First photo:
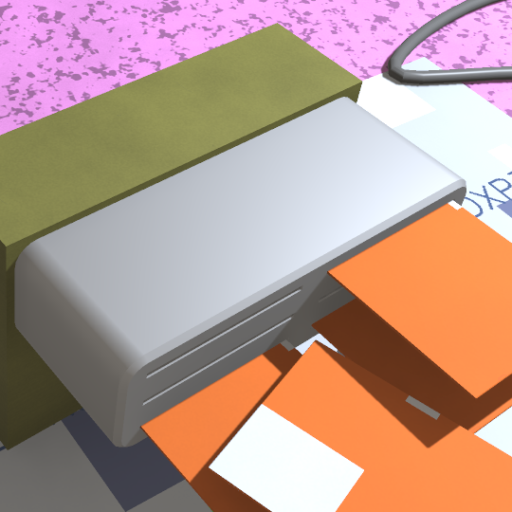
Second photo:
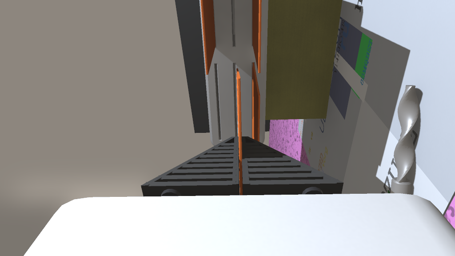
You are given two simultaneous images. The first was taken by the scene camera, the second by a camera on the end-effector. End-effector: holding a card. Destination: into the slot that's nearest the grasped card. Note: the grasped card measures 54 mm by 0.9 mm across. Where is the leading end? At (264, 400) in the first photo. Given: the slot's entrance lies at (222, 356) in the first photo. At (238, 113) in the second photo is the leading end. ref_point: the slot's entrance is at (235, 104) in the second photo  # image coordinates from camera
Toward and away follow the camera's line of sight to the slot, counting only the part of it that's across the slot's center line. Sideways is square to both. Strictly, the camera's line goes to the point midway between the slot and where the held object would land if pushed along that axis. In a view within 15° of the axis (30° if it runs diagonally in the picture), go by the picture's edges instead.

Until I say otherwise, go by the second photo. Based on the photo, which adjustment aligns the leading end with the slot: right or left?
Left
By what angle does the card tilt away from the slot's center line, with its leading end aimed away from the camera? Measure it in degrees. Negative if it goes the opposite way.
15
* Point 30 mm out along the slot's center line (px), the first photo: (299, 435)
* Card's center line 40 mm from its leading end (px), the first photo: (402, 489)
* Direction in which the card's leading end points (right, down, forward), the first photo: [-0.77, -0.45, 0.45]
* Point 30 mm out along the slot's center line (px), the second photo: (235, 125)
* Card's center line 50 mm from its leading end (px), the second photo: (239, 134)
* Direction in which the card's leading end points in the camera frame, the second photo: [0.03, -0.23, 0.97]
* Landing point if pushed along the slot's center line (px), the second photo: (238, 102)
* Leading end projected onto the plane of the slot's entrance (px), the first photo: (223, 359)
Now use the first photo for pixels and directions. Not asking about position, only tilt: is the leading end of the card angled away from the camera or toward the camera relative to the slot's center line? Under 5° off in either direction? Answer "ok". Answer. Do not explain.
Toward
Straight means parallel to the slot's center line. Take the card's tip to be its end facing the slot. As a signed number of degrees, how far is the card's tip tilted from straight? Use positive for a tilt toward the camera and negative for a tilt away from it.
+9°
